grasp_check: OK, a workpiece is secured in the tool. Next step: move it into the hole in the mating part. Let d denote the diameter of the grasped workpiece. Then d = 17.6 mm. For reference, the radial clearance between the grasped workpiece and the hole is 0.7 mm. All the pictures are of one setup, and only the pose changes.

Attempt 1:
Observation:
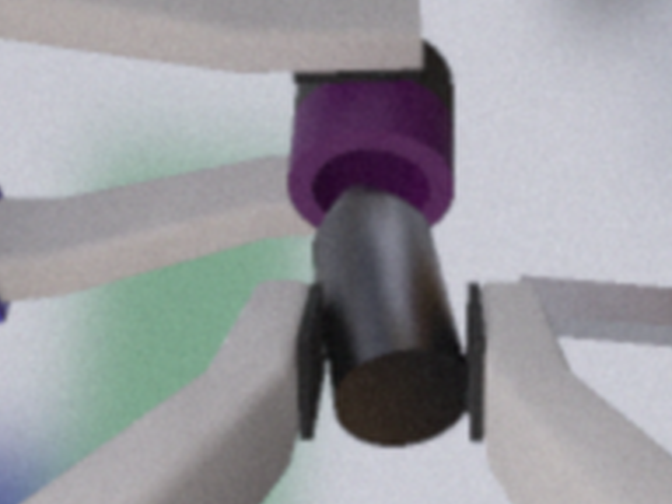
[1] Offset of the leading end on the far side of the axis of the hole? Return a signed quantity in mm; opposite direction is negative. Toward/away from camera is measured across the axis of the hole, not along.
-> -9.4
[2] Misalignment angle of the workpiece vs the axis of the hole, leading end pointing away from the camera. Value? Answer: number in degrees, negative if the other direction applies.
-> 12
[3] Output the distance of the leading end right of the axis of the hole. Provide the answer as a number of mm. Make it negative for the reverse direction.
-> -1.1
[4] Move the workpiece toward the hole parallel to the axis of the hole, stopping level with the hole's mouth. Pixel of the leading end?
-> [365, 149]
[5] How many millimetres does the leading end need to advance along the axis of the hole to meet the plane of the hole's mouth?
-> 11.3 mm

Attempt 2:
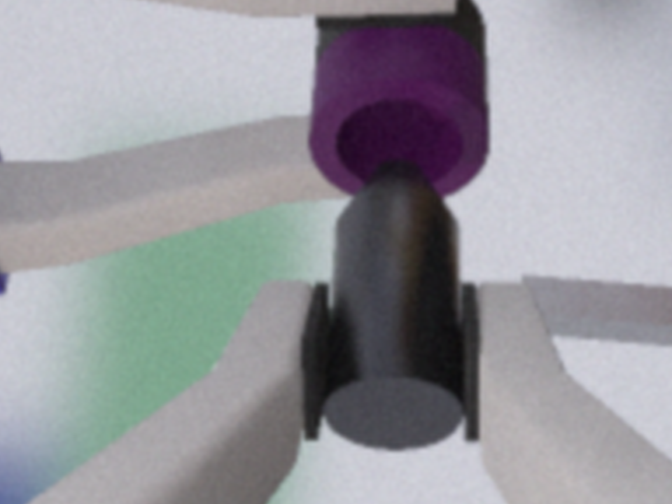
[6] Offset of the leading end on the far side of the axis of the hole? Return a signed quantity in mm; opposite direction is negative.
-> 0.0
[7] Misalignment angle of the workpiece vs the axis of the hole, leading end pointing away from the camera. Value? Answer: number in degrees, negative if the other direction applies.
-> 0
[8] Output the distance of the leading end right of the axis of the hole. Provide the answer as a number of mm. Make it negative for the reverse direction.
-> 0.0
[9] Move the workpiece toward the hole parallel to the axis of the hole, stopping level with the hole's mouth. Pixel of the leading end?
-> [399, 146]
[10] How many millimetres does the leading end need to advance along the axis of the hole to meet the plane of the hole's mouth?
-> 6.2 mm

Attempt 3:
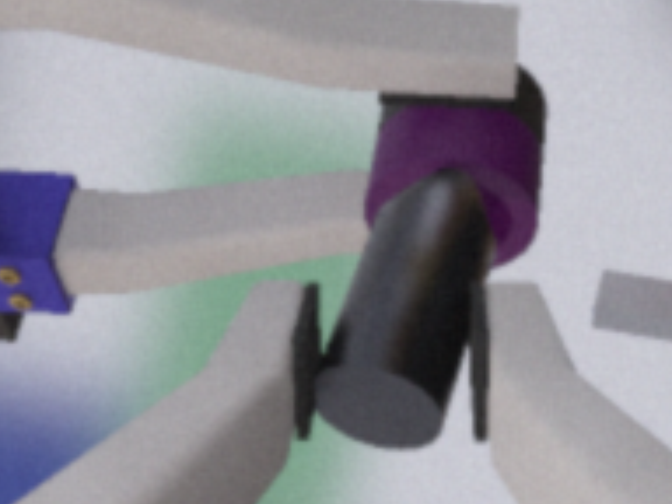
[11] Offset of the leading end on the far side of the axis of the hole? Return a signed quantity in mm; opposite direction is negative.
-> -10.5
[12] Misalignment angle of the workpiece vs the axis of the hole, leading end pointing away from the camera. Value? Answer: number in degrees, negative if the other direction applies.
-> 3
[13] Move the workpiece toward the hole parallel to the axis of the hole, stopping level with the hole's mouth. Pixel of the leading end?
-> [454, 173]
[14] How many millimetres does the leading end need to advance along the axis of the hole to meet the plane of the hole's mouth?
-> 2.5 mm

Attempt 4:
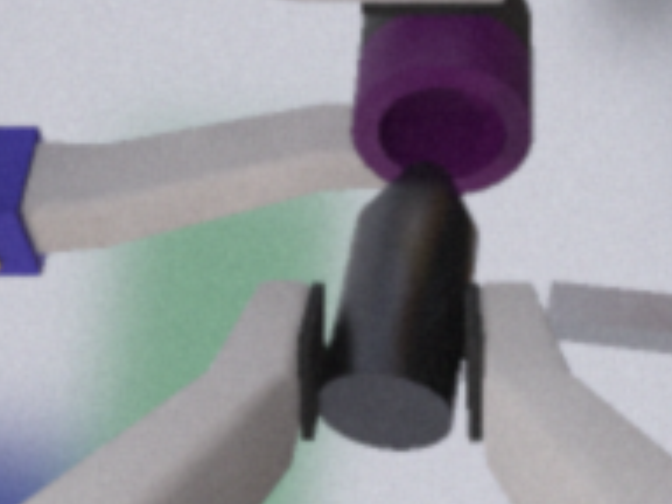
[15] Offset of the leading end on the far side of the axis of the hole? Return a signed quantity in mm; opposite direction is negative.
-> 1.7
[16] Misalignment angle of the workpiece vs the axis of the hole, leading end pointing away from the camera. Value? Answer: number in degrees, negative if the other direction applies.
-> 0
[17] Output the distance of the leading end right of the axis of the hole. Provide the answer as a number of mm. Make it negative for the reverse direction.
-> -1.8
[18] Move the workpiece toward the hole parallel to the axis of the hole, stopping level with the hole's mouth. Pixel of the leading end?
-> [429, 143]
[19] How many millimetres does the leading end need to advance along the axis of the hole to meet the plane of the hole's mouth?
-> 7.2 mm

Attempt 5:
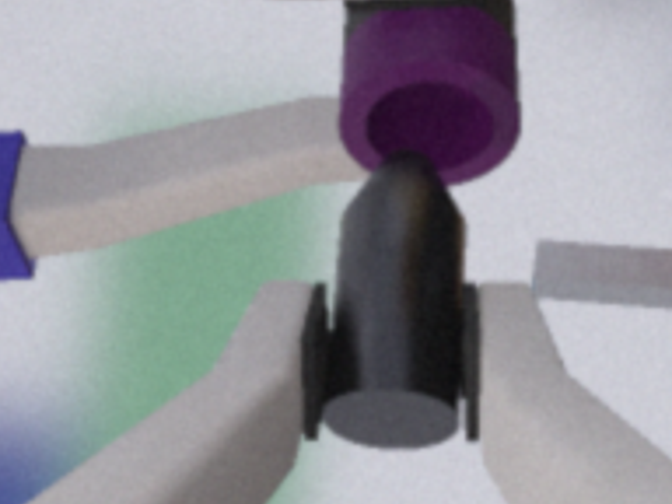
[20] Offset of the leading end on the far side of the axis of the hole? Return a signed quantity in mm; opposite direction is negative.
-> -0.4
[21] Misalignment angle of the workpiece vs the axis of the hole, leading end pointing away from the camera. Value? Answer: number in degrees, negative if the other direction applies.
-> -4
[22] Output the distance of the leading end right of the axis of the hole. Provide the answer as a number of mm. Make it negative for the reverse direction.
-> -3.2
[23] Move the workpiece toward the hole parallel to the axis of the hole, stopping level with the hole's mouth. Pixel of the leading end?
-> [408, 126]
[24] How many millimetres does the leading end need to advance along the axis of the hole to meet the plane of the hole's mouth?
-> 7.6 mm

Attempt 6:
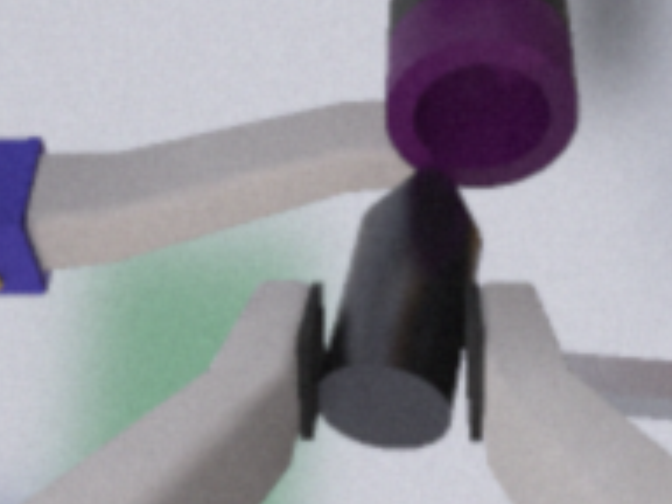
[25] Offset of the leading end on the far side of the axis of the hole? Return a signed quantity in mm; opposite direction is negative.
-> 12.1
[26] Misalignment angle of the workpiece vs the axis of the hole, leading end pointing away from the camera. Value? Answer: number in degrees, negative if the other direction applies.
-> 1
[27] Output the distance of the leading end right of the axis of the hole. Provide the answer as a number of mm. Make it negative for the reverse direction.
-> -7.2
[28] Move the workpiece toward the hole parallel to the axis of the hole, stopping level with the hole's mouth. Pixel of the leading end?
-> [432, 183]
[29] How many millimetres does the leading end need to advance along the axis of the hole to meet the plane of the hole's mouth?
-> 0.7 mm

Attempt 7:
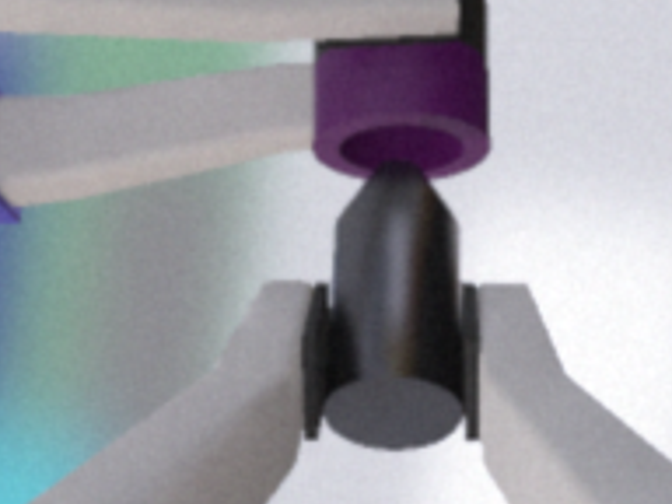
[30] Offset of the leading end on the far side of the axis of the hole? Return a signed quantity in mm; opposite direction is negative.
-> -5.7
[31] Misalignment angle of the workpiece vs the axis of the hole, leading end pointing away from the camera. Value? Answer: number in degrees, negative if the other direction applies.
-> 21
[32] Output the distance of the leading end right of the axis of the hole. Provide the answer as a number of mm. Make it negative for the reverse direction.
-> -0.5
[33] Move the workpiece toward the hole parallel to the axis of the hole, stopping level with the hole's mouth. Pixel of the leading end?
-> [398, 135]
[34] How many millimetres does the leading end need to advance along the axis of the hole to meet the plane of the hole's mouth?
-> 6.5 mm

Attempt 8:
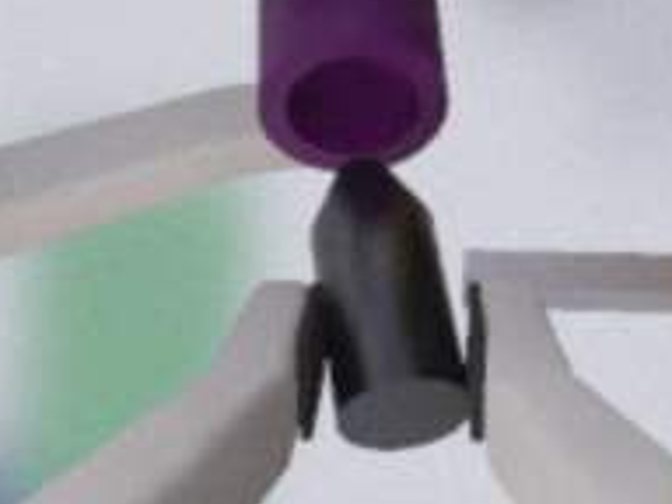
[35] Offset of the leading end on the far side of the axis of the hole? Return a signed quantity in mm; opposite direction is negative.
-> 9.5
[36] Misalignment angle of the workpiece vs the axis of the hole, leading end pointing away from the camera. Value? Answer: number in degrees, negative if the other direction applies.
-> -1
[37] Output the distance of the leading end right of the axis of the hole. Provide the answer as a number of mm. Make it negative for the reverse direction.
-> 0.7
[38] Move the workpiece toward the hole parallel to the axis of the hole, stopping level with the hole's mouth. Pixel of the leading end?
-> [360, 154]
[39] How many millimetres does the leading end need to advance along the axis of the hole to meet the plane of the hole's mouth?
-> 3.8 mm
